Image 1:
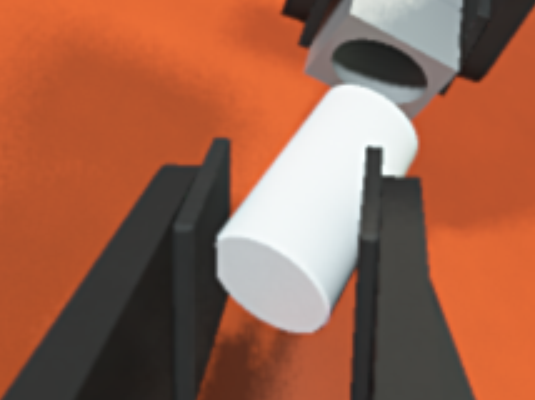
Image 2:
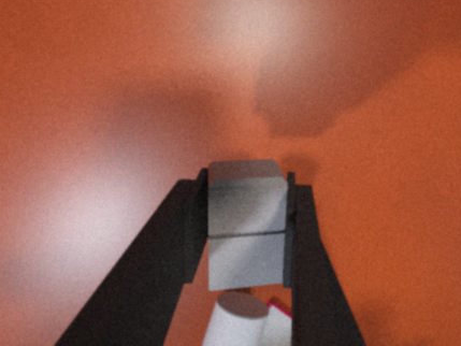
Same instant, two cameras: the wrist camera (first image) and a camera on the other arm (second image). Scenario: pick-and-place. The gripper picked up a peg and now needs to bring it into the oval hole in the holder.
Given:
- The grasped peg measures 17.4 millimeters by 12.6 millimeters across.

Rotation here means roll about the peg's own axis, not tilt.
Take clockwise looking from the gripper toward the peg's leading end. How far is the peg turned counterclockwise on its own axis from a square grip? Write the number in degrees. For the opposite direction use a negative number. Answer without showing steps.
-29.7

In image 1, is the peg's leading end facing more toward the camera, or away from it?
away

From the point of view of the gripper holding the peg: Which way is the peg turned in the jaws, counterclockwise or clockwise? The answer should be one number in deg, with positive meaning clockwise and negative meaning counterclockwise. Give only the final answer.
29.7
